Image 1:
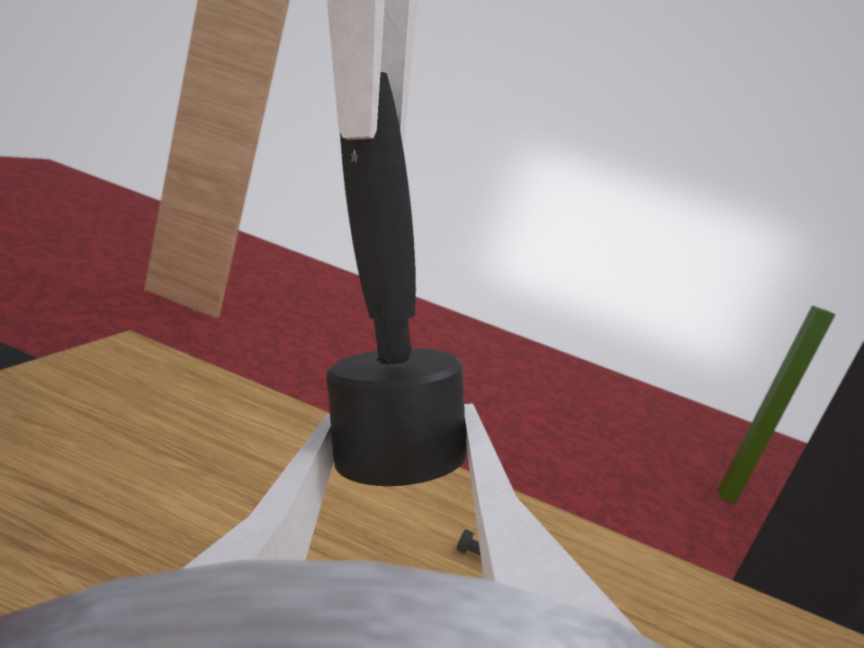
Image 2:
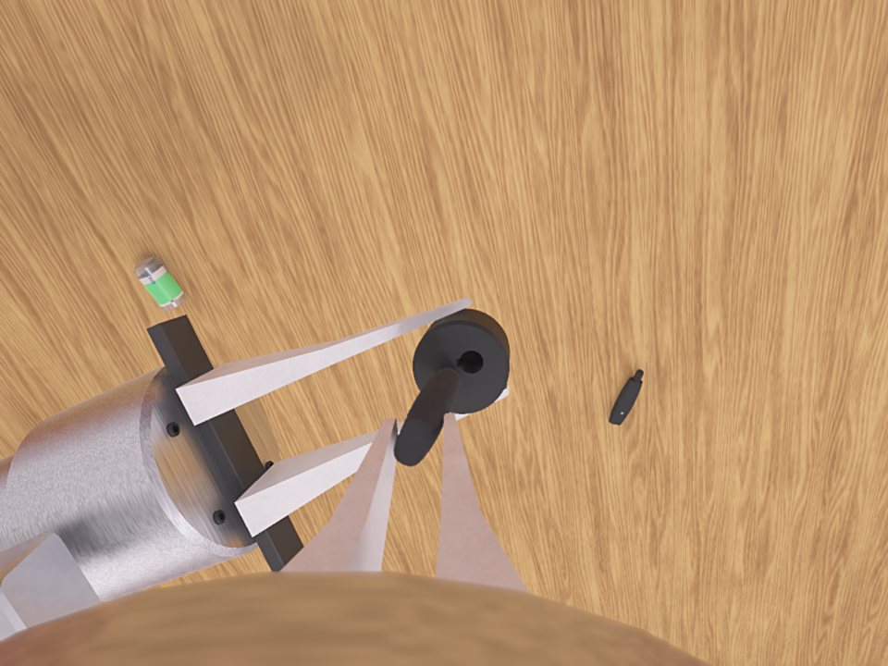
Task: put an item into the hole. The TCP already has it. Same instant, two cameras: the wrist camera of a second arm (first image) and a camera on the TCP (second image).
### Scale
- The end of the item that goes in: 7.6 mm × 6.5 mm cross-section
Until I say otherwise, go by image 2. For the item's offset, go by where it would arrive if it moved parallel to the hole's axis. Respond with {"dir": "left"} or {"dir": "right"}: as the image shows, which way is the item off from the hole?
{"dir": "left"}
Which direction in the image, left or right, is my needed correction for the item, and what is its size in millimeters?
Right, 4.8 mm
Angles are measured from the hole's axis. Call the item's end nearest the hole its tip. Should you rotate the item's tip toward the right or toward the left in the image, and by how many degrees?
Toward the left, 2.7°
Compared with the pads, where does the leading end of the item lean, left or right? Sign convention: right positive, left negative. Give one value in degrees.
8.0
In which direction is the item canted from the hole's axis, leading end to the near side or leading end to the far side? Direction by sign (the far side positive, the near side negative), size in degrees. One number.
1.5
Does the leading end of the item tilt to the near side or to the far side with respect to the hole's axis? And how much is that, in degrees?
Far side, 1.5°
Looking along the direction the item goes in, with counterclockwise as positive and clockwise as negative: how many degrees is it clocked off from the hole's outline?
-28.8°
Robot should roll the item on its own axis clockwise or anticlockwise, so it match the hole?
anticlockwise
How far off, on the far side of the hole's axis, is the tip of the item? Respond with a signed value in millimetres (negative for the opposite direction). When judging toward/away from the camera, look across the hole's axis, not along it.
6.4
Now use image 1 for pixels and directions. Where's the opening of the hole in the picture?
(392, 358)
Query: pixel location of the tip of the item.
(397, 360)
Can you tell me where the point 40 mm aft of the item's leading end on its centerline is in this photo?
(374, 171)
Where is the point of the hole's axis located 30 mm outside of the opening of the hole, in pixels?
(383, 226)
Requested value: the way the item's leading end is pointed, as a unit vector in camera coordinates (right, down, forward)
[0.10, 0.97, 0.20]
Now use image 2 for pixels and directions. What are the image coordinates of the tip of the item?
(450, 377)
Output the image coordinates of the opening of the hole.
(471, 362)
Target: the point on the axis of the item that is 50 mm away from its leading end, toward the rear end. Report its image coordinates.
(419, 430)
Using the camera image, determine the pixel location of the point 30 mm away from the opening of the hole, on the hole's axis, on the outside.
(463, 391)
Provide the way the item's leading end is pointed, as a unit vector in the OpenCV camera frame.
[0.14, -0.17, 0.98]
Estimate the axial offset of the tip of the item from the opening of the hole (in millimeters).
1.4 mm
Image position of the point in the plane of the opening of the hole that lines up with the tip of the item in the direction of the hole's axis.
(450, 376)
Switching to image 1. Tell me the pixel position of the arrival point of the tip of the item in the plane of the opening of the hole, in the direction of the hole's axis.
(398, 367)
